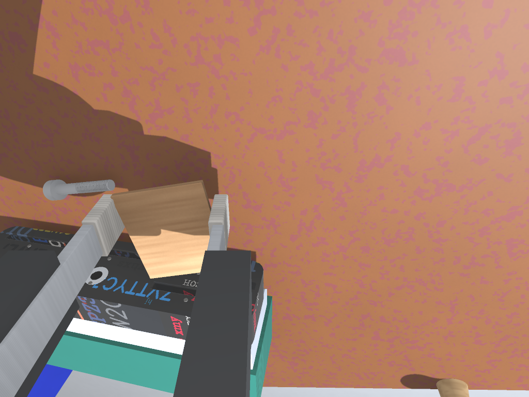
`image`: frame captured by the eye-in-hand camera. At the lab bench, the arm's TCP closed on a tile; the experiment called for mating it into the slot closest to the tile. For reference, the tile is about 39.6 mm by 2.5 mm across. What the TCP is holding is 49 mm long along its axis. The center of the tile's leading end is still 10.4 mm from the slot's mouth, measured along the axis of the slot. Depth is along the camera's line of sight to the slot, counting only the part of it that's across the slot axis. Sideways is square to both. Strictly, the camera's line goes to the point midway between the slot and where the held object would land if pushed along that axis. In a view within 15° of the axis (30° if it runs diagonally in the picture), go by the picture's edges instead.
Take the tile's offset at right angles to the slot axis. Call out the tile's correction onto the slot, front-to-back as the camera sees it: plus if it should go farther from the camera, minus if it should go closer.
-3.1 mm
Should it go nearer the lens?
Yes
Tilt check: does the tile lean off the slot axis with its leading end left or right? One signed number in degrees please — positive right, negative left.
+7
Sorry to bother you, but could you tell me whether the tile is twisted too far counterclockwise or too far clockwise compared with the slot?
Counterclockwise
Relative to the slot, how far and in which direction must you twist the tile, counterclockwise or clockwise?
Twist it 12° clockwise.
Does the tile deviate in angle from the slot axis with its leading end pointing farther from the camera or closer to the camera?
closer
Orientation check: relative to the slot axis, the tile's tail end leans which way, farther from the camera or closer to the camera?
farther
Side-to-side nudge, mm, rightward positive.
-1.8 mm
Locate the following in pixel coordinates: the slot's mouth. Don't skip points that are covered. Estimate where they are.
(189, 291)
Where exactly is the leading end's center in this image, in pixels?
(189, 272)
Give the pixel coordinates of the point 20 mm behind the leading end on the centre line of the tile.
(177, 241)
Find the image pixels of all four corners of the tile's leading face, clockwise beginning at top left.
(152, 275), (228, 265), (228, 269), (150, 278)
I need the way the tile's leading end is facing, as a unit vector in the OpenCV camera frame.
[0.17, 0.84, 0.51]
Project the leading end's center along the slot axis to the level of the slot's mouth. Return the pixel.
(192, 285)
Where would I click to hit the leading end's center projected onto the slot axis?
(186, 278)
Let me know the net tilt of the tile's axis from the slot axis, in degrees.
10
